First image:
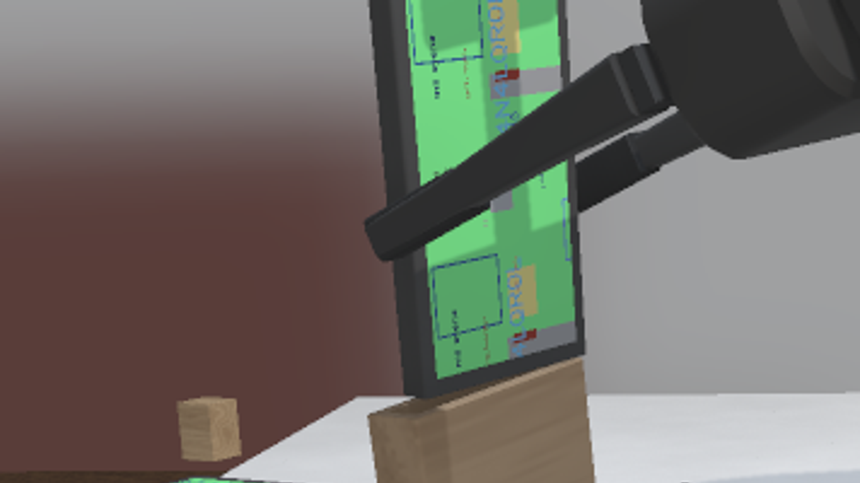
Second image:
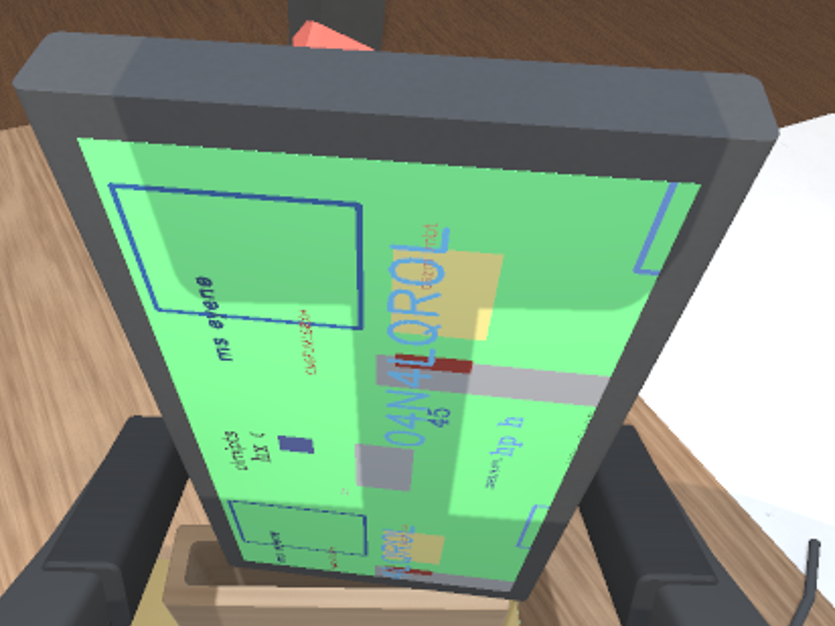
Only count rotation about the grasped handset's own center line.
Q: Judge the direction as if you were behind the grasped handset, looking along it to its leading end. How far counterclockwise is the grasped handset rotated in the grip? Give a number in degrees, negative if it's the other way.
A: -6

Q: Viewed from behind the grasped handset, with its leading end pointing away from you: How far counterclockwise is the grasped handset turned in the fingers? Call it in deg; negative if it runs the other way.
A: -6

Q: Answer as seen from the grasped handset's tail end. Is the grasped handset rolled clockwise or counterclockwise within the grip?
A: Clockwise
